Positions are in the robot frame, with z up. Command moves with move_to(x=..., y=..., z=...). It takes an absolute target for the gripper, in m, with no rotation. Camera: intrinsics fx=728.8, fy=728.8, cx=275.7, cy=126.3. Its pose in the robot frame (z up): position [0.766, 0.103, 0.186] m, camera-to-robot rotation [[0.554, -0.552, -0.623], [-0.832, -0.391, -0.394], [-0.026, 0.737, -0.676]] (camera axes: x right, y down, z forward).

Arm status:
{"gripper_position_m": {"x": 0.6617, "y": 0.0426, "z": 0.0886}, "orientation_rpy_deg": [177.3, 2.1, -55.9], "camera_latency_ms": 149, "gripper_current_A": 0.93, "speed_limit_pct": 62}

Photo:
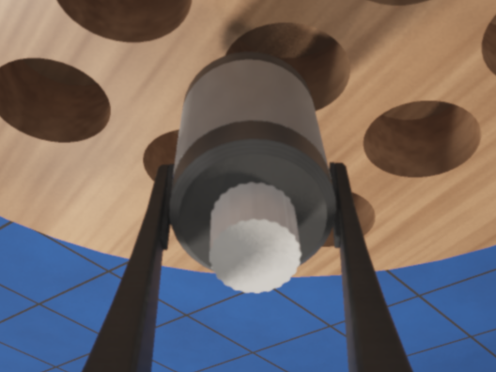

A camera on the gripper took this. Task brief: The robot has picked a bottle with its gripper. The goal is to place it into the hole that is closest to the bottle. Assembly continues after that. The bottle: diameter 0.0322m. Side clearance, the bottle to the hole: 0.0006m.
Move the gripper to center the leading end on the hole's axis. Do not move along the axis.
move_to(x=0.6673, y=0.0352, z=0.0886)
